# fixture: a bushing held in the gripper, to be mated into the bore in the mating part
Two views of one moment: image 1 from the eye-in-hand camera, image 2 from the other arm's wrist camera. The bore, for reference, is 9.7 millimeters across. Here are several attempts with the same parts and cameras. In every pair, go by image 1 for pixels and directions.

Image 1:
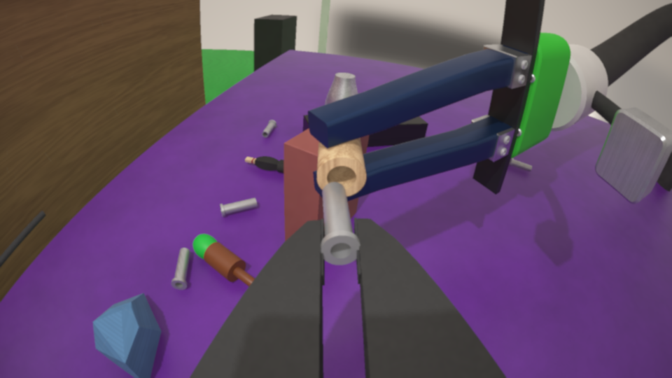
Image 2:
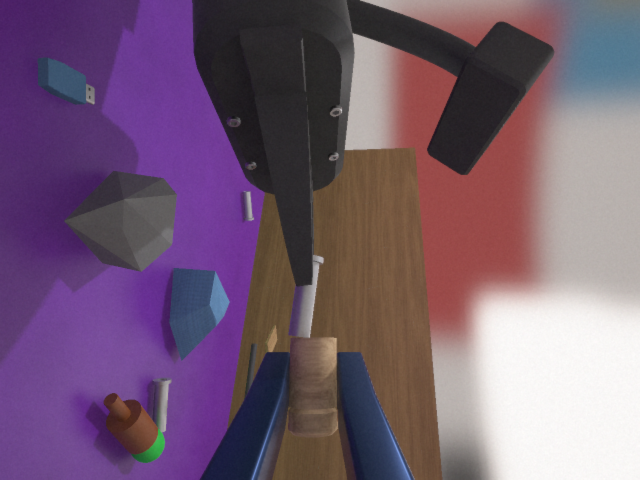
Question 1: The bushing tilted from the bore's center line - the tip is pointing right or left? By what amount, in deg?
left, 3°
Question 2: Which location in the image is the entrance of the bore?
(341, 178)
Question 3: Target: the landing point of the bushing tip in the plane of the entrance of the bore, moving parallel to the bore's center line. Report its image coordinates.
(333, 190)

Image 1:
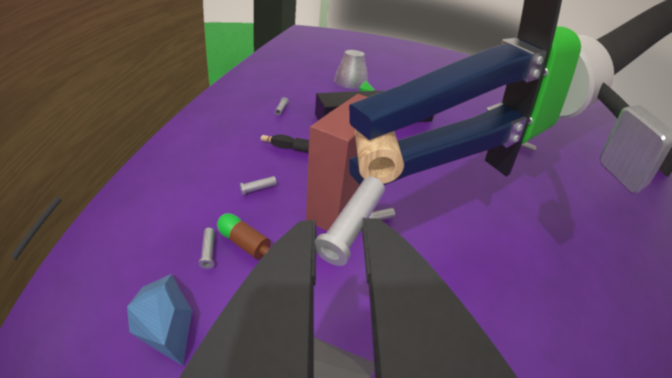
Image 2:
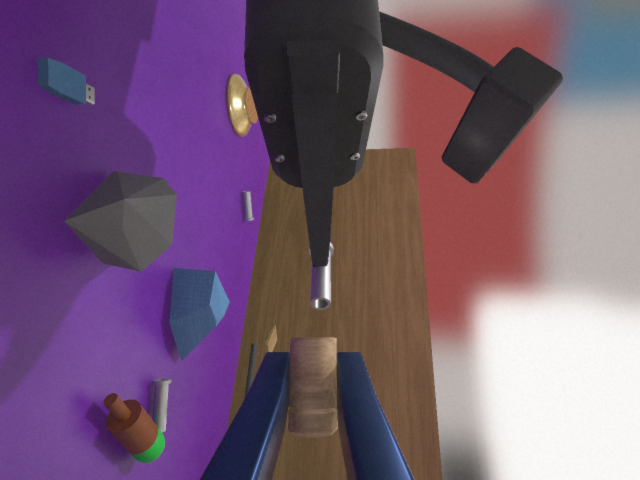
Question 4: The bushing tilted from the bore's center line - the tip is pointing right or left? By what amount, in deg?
right, 29°
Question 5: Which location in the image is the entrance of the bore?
(381, 167)
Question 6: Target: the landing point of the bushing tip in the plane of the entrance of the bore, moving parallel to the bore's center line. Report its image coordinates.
(369, 162)

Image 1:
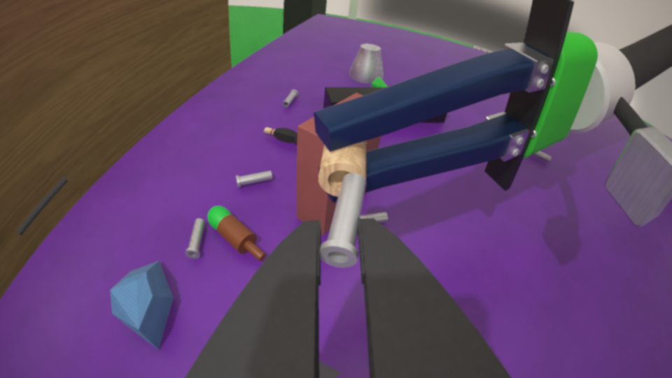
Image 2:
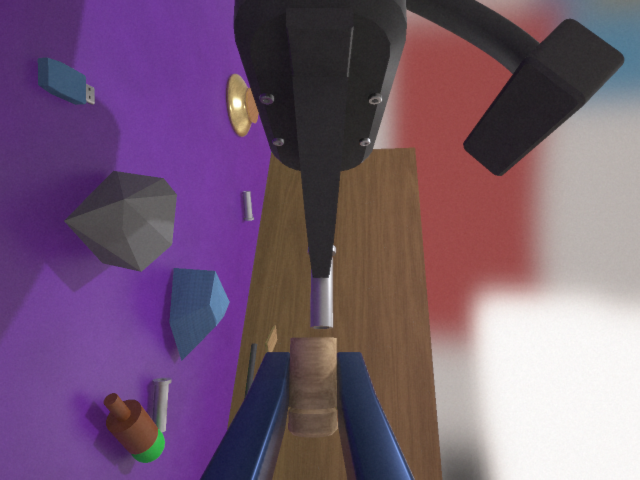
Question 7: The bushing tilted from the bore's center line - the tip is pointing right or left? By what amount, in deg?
right, 6°
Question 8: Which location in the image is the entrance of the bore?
(341, 180)
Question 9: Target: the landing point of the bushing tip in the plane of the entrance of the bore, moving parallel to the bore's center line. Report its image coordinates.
(354, 175)

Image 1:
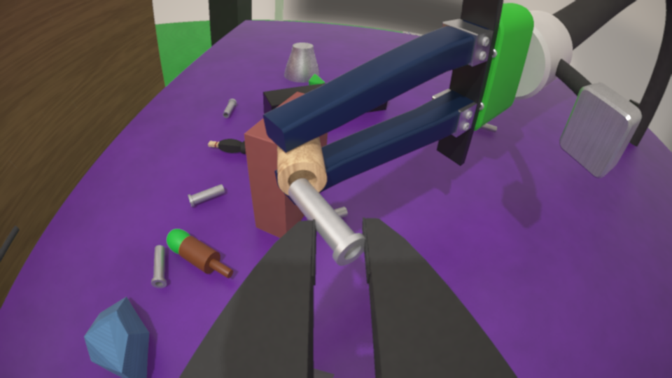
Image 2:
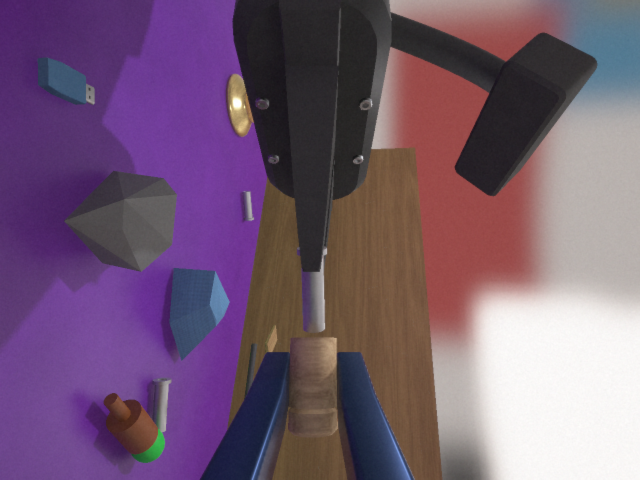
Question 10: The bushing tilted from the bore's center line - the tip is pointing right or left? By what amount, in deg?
left, 26°
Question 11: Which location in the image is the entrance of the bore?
(302, 180)
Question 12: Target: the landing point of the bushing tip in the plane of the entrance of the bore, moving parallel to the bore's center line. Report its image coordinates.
(298, 181)

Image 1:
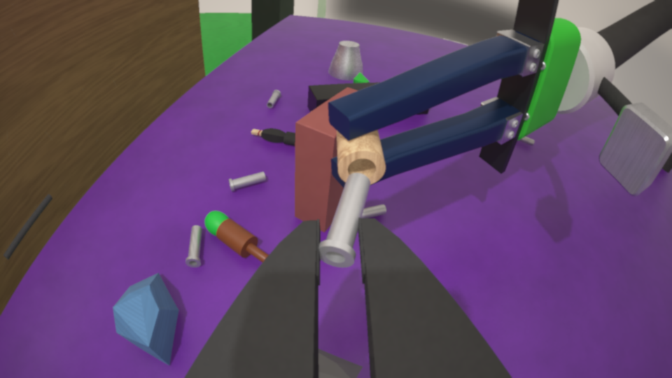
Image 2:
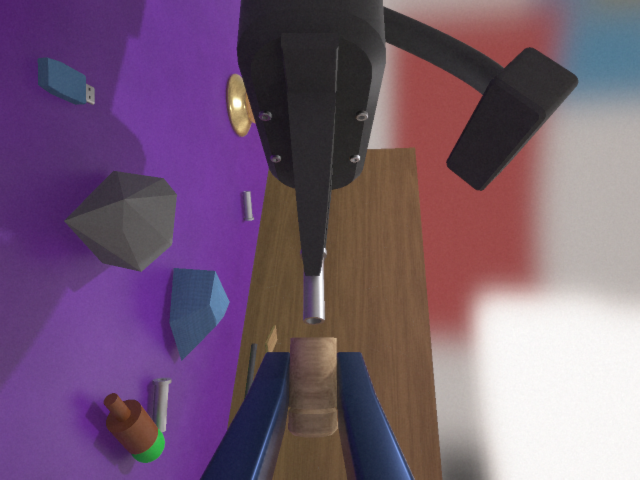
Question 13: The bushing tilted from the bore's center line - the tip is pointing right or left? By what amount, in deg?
right, 16°
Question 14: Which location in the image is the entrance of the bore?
(361, 169)
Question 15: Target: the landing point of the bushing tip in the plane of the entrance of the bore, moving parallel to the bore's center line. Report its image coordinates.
(357, 169)
